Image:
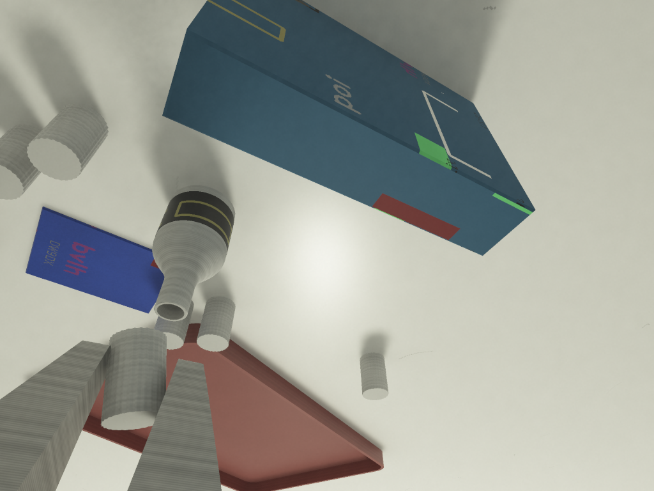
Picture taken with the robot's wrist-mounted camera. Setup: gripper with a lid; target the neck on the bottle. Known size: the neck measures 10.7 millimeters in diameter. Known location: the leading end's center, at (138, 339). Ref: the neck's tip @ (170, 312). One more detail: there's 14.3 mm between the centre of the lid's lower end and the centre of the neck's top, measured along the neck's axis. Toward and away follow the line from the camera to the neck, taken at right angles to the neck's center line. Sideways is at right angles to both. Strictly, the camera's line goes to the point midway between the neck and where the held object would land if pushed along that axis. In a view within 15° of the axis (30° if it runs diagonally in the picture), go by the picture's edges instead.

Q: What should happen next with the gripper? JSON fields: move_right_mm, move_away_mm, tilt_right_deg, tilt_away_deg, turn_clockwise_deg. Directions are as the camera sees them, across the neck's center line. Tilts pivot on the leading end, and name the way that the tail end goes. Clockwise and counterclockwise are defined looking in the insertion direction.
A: {"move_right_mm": 6.2, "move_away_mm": 3.6, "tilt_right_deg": -15, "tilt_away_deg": -3, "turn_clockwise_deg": 0}

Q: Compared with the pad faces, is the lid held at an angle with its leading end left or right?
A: Left

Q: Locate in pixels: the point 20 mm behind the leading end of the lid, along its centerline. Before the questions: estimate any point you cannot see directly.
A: (134, 409)

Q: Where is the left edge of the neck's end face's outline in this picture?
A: (154, 307)

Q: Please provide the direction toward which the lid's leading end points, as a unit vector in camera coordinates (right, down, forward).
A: [-0.21, -0.79, 0.57]

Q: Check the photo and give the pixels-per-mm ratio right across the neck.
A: 3.2

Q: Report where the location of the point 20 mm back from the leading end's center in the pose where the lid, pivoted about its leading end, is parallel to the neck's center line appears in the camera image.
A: (114, 406)

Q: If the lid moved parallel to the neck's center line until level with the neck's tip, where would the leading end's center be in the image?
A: (153, 300)
